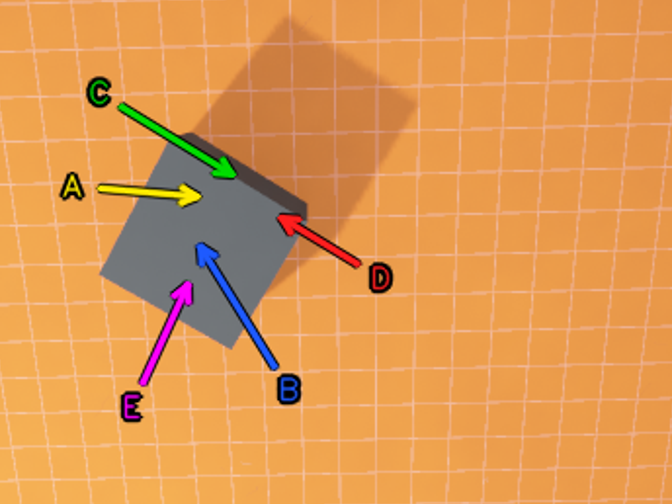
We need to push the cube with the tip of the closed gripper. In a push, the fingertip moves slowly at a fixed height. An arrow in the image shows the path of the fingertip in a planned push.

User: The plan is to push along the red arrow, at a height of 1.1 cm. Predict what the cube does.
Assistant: It slides, and turns counterclockwise by about 25° (seen from above).

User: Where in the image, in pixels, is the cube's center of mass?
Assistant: (210, 236)

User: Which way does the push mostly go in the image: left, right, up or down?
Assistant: left

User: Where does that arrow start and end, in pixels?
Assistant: From (357, 263) to (281, 217)
